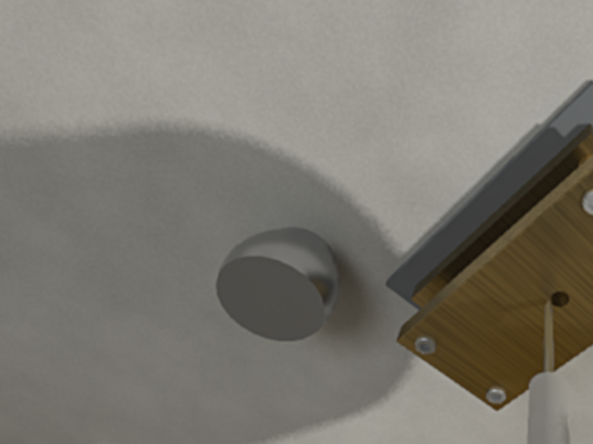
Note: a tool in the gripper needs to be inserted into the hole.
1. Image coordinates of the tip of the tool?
(548, 301)

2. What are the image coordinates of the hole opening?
(559, 299)

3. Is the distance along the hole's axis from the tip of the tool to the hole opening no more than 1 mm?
yes

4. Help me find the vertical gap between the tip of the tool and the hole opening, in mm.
0 mm

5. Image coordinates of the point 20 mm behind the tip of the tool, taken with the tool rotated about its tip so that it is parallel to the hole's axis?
(548, 354)

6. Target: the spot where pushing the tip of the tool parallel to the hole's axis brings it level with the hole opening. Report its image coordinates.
(548, 300)

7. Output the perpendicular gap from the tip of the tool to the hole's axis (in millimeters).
3 mm
